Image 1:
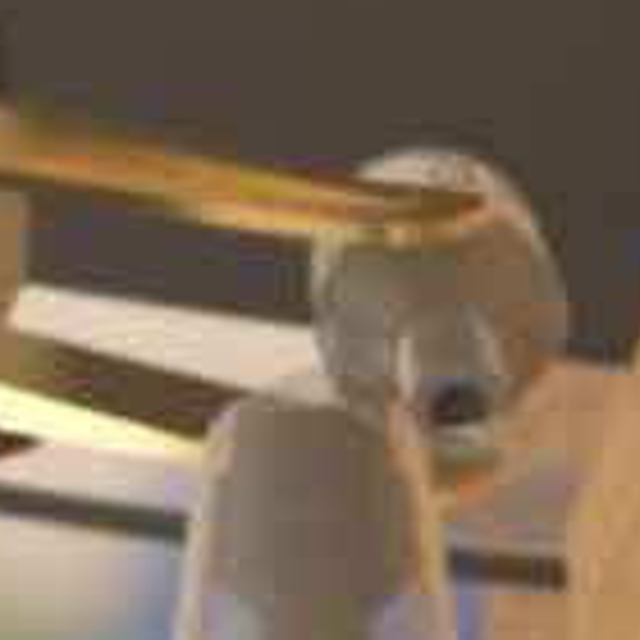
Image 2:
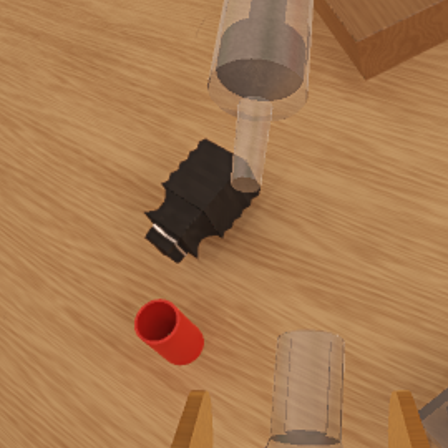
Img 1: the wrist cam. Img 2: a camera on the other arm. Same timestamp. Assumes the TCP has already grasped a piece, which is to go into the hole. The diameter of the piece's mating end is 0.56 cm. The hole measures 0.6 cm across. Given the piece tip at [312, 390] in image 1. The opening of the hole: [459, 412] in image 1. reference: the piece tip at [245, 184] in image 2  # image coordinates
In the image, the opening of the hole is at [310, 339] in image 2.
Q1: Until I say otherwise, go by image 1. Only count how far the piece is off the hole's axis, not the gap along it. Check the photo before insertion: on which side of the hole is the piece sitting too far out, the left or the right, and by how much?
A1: The left, 12 mm
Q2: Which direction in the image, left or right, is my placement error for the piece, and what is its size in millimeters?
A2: Left, 12 mm
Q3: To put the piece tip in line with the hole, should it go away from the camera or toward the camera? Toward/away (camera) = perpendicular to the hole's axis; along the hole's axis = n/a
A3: away
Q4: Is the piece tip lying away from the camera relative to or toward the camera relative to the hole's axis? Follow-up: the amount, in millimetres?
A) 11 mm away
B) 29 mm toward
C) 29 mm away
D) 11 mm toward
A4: D
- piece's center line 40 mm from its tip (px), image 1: [315, 619]
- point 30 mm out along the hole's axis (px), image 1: [490, 551]
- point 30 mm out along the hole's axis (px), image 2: [319, 173]
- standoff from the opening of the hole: 19 mm
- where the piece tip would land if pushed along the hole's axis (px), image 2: [231, 304]
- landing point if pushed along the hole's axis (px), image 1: [310, 316]
